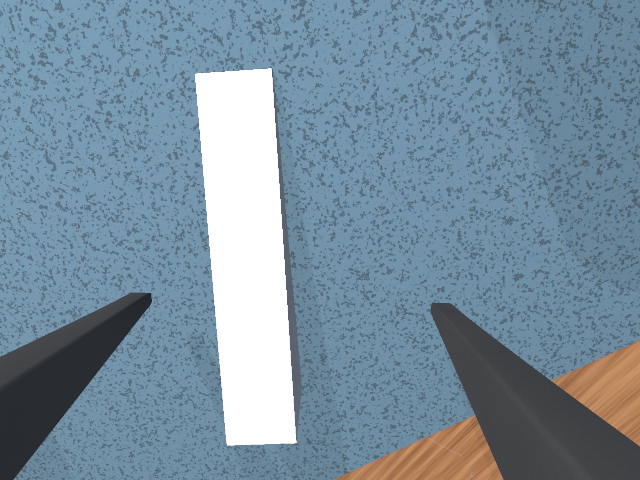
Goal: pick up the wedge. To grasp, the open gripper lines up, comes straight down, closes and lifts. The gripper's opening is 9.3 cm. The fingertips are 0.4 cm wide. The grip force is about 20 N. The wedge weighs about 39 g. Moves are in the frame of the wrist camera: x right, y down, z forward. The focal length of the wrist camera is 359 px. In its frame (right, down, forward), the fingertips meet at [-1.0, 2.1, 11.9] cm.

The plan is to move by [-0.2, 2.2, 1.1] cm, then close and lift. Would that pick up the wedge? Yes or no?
Yes

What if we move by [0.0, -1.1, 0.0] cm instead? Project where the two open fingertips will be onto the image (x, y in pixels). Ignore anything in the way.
[151, 264] and [430, 273]

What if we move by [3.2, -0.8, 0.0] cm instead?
[246, 272] and [526, 281]

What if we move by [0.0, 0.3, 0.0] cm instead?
[151, 305] and [430, 314]
